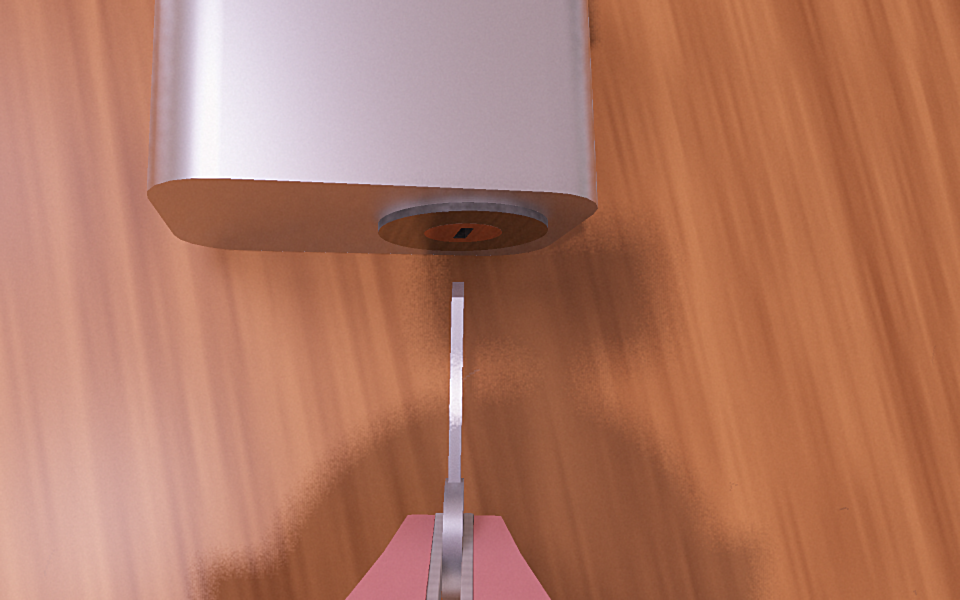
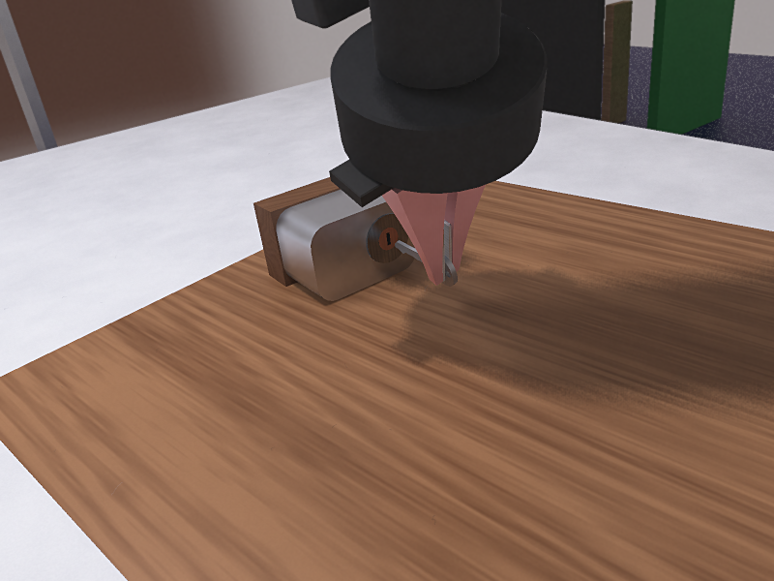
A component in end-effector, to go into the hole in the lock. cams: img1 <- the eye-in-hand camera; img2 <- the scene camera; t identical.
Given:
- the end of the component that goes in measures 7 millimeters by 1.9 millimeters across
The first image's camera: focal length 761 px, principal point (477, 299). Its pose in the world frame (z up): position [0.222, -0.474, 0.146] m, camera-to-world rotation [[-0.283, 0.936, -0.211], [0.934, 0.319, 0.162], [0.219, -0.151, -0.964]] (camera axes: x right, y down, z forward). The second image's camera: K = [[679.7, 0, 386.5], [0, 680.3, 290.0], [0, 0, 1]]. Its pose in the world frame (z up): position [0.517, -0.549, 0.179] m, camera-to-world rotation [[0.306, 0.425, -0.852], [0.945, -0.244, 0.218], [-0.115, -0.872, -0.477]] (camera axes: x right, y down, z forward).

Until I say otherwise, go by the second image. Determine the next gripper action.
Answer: Roll the component 12° clockwise, as seen from its tail end. Shift the component 1 mm up in the image. Then slide it straight in.
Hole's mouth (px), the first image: (463, 233)
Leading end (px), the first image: (458, 282)
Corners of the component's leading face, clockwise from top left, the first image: (452, 281), (463, 281), (464, 284), (452, 284)
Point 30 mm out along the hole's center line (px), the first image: (467, 414)
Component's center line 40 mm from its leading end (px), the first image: (453, 532)
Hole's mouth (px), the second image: (388, 238)
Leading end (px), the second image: (396, 244)
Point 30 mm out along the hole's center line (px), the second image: (422, 254)
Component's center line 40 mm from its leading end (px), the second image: (441, 268)
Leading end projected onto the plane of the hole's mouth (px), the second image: (387, 240)
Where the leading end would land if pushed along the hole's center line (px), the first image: (457, 234)
